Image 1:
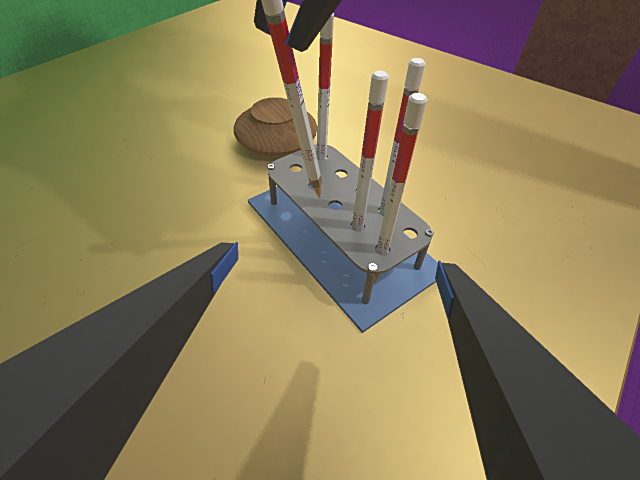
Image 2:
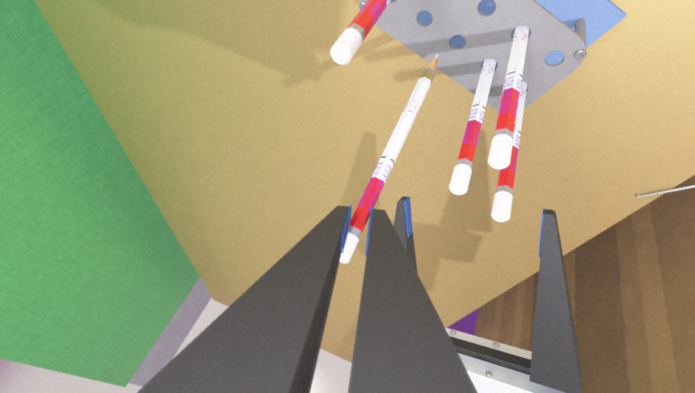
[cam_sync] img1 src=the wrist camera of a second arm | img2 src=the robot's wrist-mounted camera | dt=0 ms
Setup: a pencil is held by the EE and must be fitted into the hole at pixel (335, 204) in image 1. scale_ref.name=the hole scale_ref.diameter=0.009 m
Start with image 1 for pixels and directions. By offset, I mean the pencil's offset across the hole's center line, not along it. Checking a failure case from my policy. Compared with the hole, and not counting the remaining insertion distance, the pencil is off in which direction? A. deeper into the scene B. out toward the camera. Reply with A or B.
B

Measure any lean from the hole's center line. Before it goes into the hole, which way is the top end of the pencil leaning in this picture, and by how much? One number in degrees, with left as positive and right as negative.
10°

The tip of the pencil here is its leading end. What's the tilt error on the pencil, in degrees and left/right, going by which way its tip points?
10° right

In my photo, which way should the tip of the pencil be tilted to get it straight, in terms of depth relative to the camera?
Toward the camera

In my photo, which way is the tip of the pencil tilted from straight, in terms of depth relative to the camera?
Away from the camera

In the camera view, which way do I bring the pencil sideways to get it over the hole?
To the right

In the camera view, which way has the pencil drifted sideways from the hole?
To the left

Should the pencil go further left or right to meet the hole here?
right
